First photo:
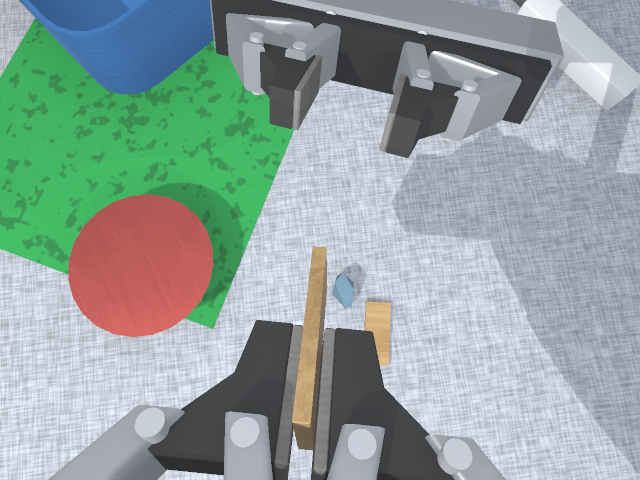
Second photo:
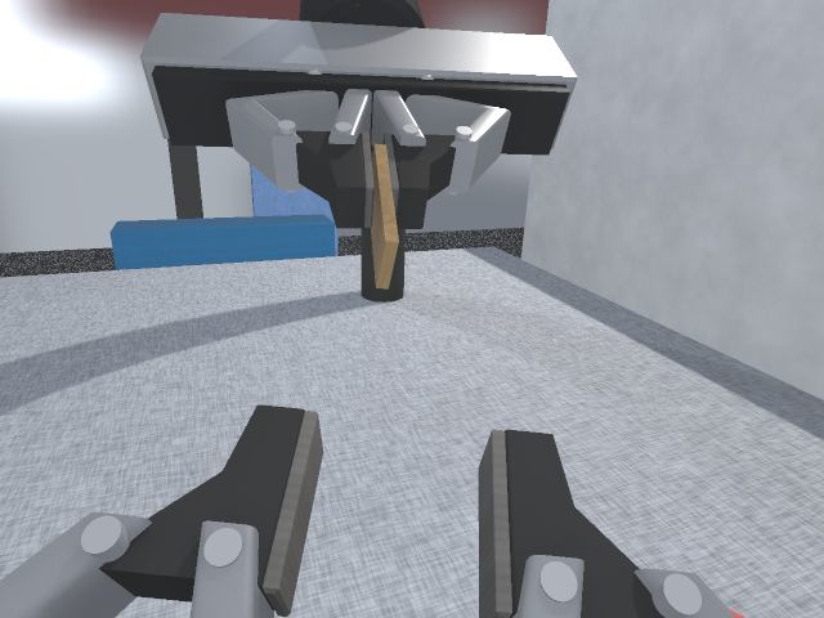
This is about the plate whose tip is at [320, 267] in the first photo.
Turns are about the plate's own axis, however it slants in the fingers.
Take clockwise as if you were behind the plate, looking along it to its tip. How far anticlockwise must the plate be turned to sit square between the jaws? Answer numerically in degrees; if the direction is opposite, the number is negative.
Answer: -5
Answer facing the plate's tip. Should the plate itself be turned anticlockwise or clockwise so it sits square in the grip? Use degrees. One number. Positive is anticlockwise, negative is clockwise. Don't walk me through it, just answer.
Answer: +5
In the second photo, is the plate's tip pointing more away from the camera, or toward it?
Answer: toward
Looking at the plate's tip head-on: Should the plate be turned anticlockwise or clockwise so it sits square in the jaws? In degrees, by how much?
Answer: 5° anticlockwise
